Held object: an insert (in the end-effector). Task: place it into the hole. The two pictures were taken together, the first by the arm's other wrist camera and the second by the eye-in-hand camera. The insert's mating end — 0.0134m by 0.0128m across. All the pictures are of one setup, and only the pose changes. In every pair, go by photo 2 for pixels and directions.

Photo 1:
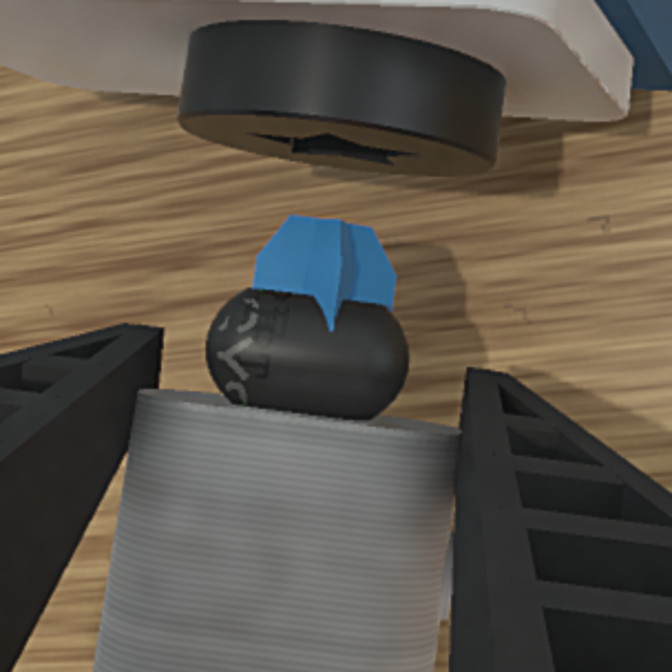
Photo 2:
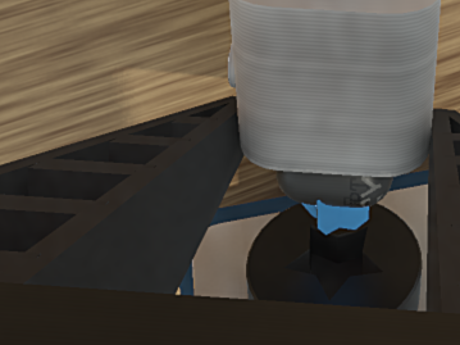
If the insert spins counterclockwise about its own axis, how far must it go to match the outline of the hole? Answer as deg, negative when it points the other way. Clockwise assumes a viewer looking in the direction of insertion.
+20
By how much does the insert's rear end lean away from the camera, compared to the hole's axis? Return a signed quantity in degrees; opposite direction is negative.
0
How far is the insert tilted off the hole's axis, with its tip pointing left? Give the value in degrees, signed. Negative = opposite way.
0
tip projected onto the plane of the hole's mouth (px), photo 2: [336, 245]

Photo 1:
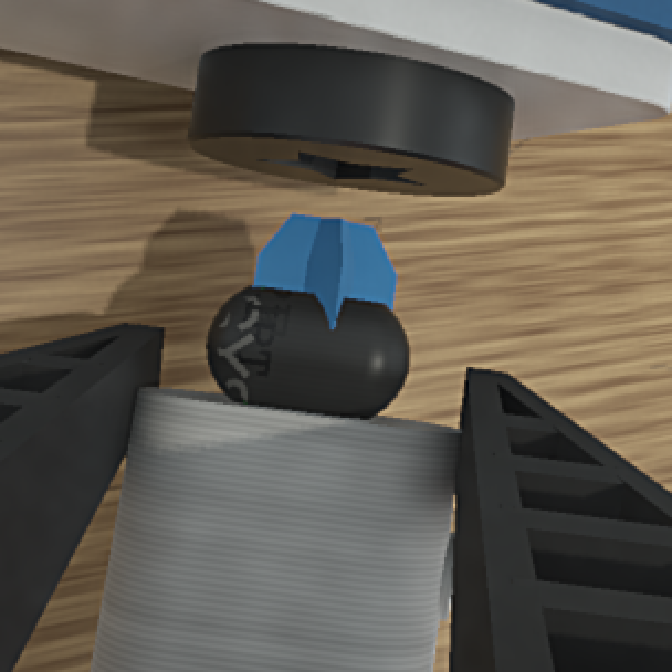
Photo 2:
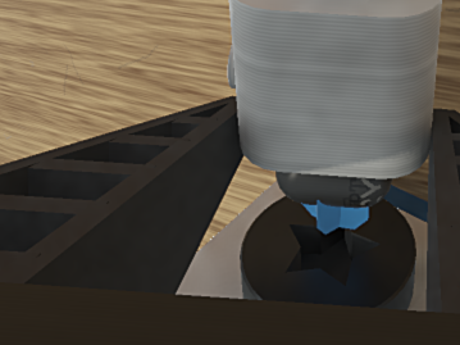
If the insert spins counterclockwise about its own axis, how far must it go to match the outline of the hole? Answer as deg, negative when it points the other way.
-28
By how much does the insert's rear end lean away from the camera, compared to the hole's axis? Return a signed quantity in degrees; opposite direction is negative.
-1
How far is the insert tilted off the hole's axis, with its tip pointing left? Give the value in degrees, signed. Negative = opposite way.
0
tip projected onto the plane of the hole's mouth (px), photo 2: [336, 237]

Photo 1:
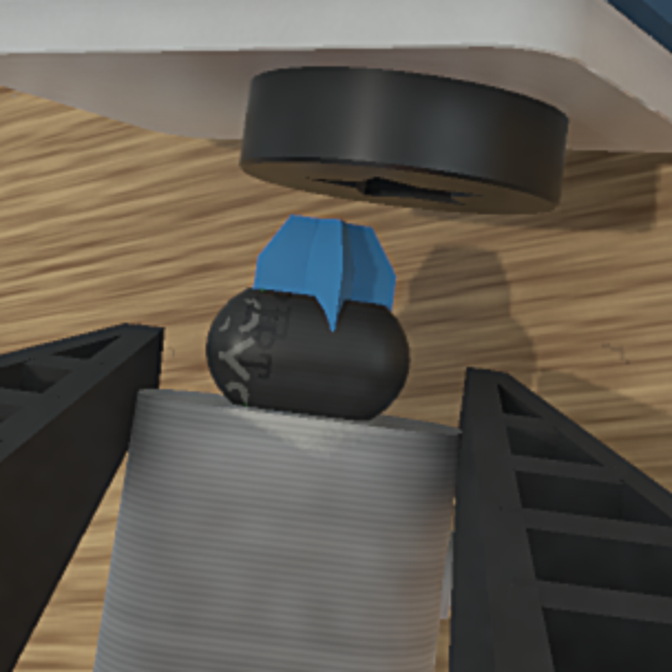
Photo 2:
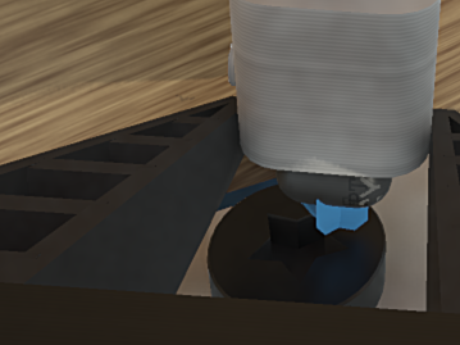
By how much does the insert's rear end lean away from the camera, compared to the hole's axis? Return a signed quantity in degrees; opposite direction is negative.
0
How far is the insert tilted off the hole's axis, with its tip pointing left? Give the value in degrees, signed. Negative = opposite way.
0
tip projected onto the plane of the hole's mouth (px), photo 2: [337, 232]

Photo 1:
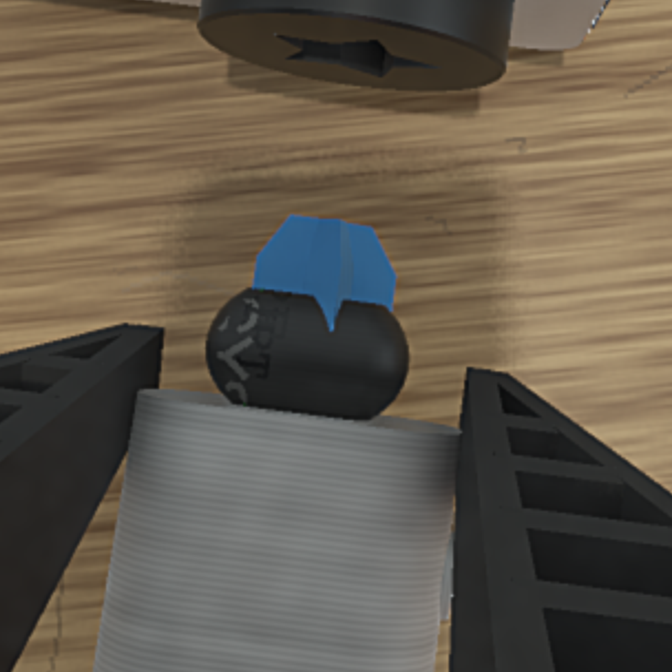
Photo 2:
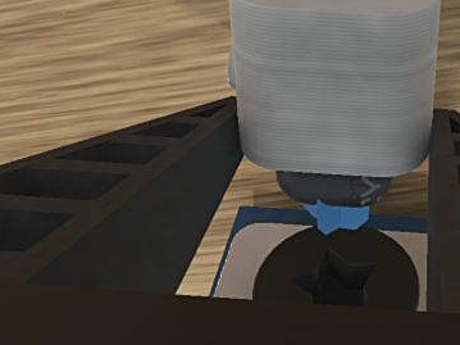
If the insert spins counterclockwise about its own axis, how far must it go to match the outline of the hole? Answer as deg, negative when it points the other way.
0
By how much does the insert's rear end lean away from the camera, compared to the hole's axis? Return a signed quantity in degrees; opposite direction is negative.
0
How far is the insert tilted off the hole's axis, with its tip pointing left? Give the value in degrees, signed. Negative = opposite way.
0
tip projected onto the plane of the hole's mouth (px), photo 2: [337, 283]

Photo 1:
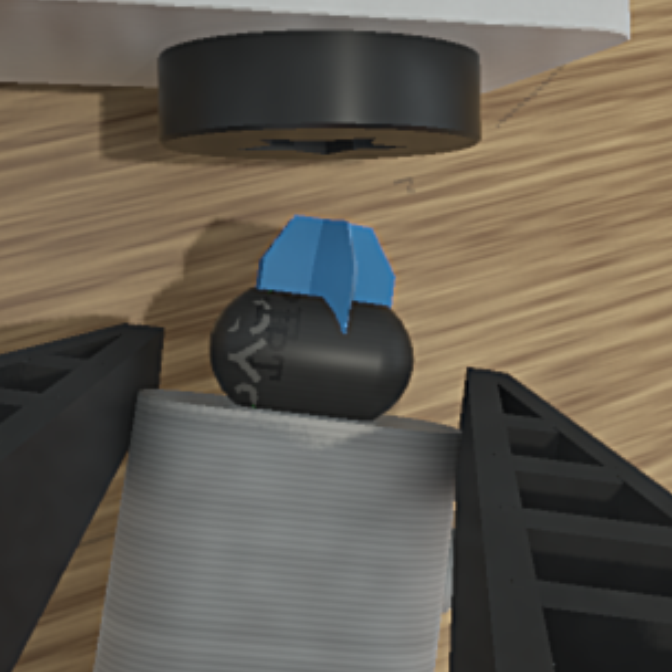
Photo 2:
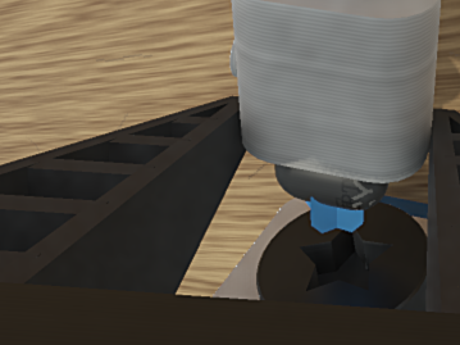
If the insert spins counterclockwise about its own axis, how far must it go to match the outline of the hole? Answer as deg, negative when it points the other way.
-9
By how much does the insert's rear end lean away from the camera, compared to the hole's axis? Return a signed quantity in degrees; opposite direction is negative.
-5
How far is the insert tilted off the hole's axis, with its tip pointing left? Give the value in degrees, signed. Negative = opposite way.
+7
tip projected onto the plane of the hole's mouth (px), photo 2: [342, 248]
